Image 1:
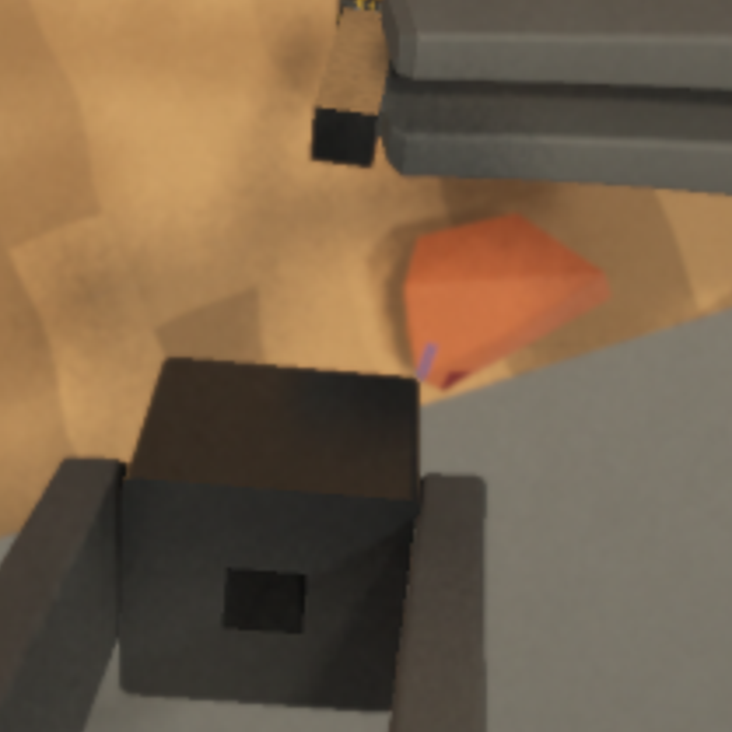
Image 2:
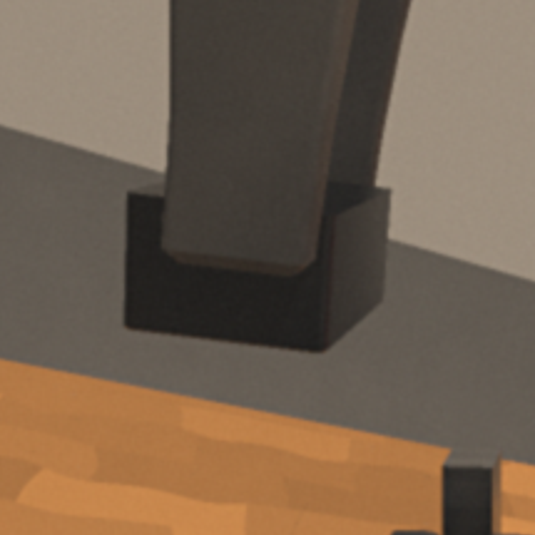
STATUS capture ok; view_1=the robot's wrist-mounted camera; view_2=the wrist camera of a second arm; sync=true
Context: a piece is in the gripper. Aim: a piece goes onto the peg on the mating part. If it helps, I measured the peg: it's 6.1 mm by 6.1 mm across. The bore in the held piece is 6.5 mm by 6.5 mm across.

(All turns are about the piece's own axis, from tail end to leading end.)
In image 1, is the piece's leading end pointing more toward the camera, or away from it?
away
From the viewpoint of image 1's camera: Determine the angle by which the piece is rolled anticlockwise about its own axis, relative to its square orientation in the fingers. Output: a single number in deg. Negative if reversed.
-6
